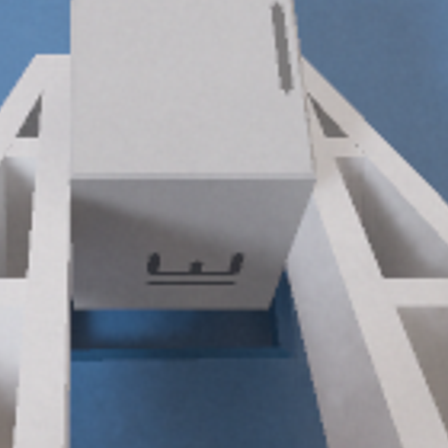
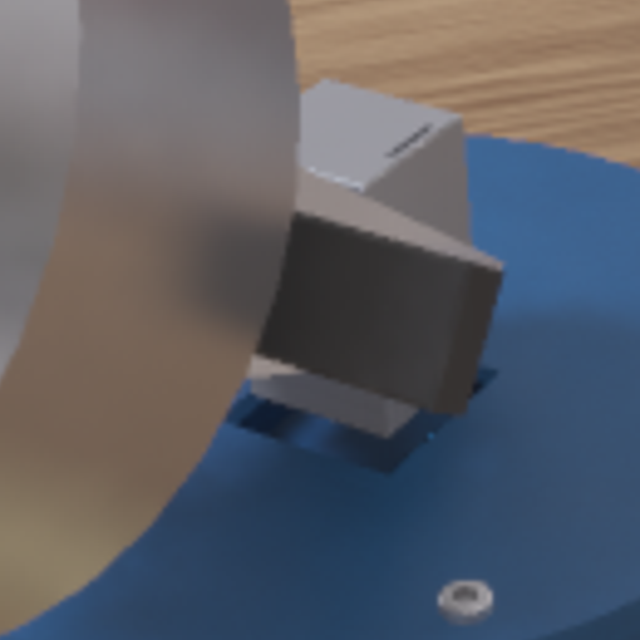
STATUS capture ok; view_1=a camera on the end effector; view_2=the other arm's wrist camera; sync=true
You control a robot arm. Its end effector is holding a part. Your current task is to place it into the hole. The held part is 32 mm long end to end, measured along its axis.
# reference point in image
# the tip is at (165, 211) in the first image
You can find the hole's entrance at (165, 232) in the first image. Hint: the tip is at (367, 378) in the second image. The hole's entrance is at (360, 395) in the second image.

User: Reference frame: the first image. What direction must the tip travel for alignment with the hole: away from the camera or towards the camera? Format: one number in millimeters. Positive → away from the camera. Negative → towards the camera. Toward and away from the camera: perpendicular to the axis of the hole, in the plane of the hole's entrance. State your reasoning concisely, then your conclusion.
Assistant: The first image: tip at (165, 211), hole at (165, 232)
The second image: tip at (367, 378), hole at (360, 395)
Let g be the gap along the axis, d the offset away from the first image's camera, and s the offset to the right in the first image
s ≈ -0.2 mm
In the first image it looks 1.9 mm out along the axis: 0.34 g + 0.94 d = 1.9
In the second image it looks 1.9 mm out along the axis: 0.83 g + 0.36 d - 0.42 s = 1.9
Solving: g = 1.6 mm, d = 1.5 mm
=> -1.5
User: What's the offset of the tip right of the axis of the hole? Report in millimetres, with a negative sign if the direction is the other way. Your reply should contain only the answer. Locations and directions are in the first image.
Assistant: -0.2
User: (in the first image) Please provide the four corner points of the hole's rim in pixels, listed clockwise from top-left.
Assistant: (62, 134), (256, 131), (281, 342), (62, 346)
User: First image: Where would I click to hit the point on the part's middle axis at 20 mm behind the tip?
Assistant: (177, 126)
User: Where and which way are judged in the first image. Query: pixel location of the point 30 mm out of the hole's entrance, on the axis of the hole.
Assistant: (184, 99)
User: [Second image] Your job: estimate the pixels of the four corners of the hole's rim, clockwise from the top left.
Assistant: (232, 416), (338, 329), (485, 374), (385, 466)
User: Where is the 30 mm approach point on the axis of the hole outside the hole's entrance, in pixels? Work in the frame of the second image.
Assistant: (338, 164)
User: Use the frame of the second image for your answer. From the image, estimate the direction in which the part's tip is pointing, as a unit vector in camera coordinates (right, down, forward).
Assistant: [-0.01, 0.83, 0.56]
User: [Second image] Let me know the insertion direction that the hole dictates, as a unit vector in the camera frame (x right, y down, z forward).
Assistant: [-0.01, 0.83, 0.56]
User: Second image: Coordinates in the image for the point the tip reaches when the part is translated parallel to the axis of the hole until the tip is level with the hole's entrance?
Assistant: (368, 389)
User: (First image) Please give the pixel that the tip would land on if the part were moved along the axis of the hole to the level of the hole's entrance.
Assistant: (165, 217)
